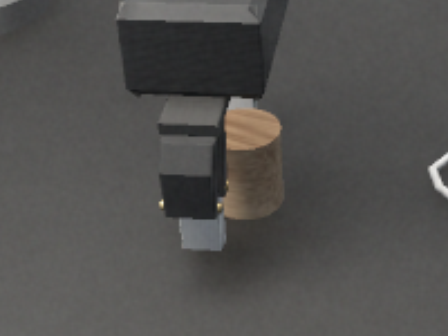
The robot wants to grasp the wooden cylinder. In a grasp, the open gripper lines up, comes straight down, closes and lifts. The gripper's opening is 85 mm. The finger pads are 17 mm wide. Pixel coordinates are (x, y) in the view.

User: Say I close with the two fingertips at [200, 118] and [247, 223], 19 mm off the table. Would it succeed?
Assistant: Yes
